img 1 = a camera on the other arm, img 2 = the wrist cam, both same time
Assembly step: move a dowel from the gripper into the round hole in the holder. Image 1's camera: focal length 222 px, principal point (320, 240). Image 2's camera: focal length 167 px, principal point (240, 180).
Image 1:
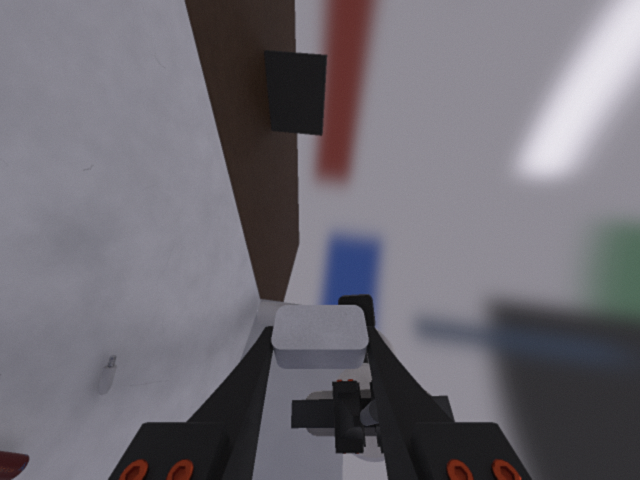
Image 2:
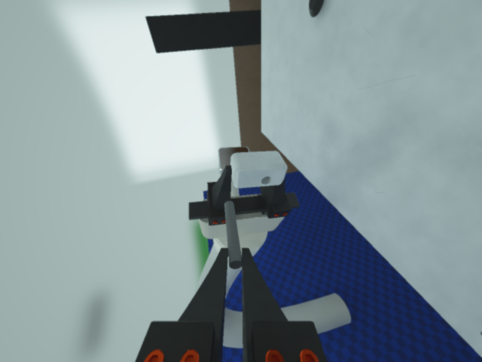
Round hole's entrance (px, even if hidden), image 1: (310, 352)
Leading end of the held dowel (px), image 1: (378, 410)
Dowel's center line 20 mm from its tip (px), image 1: (372, 414)
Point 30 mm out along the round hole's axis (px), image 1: (312, 381)
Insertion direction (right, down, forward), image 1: [0.00, -0.80, -0.60]
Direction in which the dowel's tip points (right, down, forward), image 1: [-0.06, -0.66, -0.75]
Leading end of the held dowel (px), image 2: (229, 204)
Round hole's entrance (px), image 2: (266, 180)
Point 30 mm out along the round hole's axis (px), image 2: (282, 216)
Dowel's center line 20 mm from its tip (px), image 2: (231, 224)
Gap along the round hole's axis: 0.8 mm
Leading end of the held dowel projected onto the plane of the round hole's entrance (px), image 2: (228, 203)
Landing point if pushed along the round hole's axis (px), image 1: (378, 409)
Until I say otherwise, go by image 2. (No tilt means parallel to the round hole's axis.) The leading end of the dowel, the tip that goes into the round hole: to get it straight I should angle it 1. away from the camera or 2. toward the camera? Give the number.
2
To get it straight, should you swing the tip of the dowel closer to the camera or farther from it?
closer
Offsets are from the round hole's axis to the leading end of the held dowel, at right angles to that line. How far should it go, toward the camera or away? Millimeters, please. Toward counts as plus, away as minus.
+12.6 mm
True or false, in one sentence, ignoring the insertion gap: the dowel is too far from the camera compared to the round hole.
True, it is too far from the camera.
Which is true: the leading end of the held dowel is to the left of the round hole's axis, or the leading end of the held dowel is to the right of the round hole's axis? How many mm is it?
30.2 mm left
